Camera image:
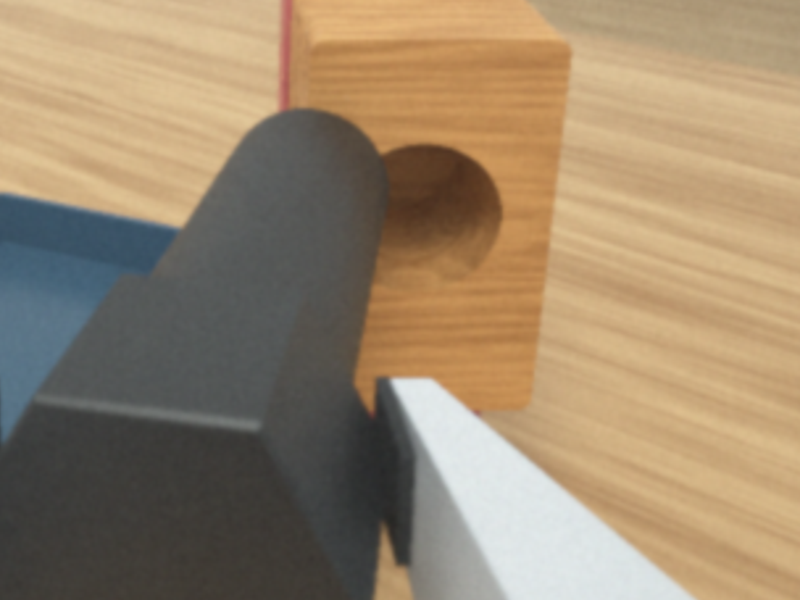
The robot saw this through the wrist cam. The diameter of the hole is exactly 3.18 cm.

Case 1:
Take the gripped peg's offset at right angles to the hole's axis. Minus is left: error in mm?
-18 mm
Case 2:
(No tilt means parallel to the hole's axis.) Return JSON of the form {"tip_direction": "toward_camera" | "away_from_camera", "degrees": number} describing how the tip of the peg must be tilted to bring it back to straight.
{"tip_direction": "toward_camera", "degrees": 11}
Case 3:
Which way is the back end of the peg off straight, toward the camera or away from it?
Toward the camera, by 11°.
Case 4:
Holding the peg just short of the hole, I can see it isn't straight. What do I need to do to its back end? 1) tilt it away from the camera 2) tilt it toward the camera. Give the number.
1
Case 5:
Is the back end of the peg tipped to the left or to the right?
left
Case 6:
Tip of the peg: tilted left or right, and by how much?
Right by 10°
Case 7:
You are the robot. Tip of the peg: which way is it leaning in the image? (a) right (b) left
a
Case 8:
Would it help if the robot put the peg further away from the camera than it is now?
Yes
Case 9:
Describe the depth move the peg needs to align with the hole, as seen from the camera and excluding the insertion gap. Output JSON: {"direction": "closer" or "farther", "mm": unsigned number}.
{"direction": "farther", "mm": 16}
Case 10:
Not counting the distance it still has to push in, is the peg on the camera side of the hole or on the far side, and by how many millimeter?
On the camera side, 16 mm.
